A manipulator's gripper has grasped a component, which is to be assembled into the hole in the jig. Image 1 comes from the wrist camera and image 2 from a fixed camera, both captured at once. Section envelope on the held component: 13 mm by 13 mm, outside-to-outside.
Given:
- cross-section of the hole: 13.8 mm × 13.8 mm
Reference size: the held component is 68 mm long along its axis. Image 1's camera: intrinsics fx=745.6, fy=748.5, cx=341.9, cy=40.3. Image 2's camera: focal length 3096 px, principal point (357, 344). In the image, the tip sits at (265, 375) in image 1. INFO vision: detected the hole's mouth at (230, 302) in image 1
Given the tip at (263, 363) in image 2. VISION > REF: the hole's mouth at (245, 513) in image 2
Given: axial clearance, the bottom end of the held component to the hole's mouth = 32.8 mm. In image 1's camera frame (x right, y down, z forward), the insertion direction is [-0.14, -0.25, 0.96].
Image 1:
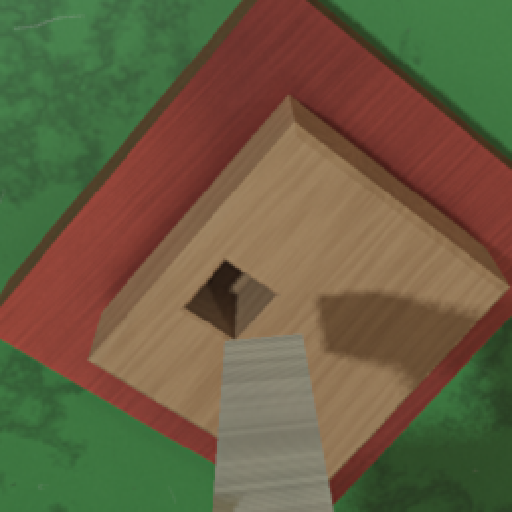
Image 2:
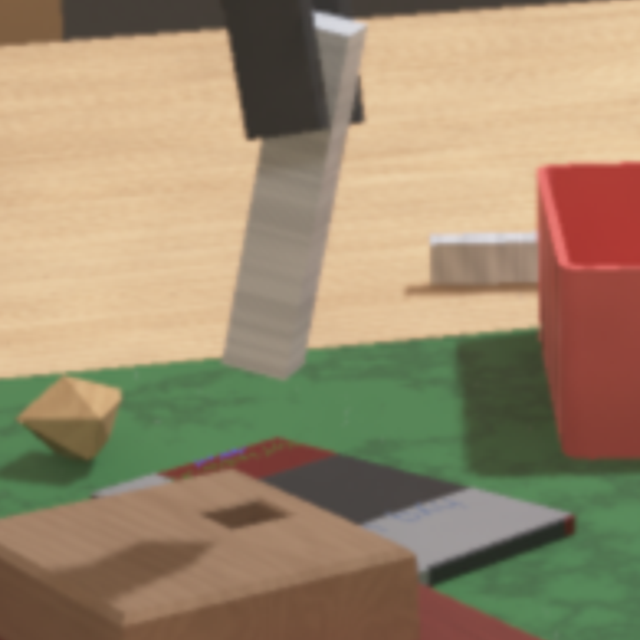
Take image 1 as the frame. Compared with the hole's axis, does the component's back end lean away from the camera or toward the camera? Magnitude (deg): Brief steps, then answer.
If it were straight, the component would be seen about 38° from end-on
It's seen about 26° from end-on
Its back end leans 38 - 26 = 12° toward the camera, so its tip points away from the camera
Answer: toward, 12°
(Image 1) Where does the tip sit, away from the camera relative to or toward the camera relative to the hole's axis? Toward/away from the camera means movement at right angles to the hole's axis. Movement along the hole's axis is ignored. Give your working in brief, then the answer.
Image 1: tip at (265, 375), hole at (230, 302)
Image 2: tip at (263, 363), hole at (245, 513)
Let g be the gap along the axis, d the offset away from image 1's camera, and s the offset to the right in image 1
s ≈ 6.3 mm
In image 1 it looks 11.8 mm out along the axis: 0.55 g + 0.83 d - 0.03 s = 11.8
In image 2 it looks 28.8 mm out along the axis: 0.95 g + 0.1 d - 0.29 s = 28.8
Solving: g = 33.0 mm, d = -7.4 mm
Answer: toward
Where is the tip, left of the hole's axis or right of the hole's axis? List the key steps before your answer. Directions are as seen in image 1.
Tip at (265, 375), hole at (230, 302)
Gap along the axis ≈ 32.8 mm
Pushed straight in, it lands at (259, 269)
Its miss has a component of 30.0 px right
Scale that way ≈ 4.79 px/mm
Offset = 30.0 / 4.79 = 6.3 mm
Answer: right
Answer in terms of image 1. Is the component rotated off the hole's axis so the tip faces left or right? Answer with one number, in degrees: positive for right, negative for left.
1
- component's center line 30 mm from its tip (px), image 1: (271, 486)
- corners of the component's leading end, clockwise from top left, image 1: (225, 341), (302, 333), (306, 409), (228, 418)
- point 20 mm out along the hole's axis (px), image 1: (229, 365)
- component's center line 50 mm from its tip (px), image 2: (308, 115)
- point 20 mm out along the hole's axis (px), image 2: (240, 416)
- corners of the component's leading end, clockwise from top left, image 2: (221, 363), (241, 346), (304, 363), (284, 380)
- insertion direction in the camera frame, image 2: [0.03, 0.97, 0.25]
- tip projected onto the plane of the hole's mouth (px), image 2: (270, 525)
